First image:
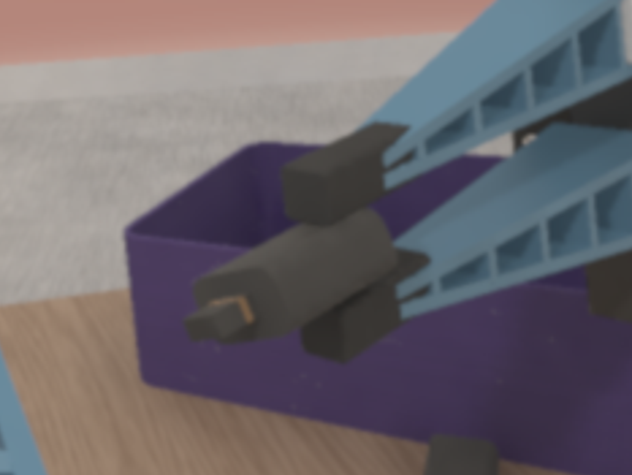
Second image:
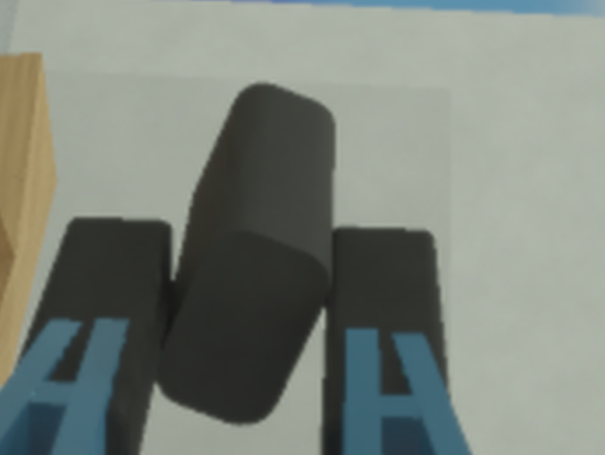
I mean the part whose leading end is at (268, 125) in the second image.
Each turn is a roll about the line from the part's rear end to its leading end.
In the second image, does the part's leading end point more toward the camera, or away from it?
Away
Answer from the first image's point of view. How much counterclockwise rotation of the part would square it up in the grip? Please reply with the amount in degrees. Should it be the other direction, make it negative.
-21
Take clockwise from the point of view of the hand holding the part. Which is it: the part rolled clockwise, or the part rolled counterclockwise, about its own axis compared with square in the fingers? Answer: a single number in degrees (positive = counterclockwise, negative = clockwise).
-21
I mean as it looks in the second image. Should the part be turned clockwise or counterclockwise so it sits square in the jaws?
Counterclockwise
